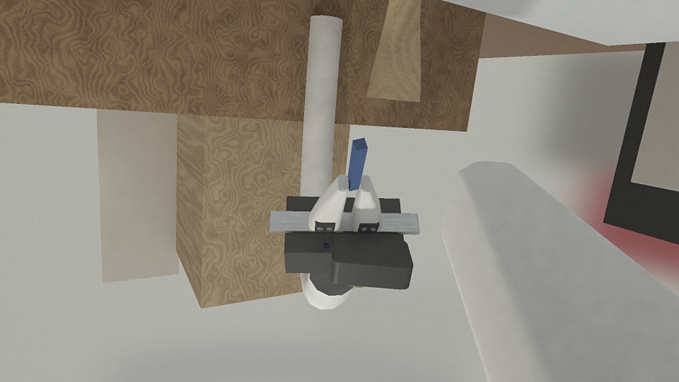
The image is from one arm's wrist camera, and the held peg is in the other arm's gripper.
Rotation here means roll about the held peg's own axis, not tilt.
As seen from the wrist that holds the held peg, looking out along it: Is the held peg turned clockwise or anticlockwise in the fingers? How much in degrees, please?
clockwise, 14.3°
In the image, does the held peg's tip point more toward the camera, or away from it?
toward
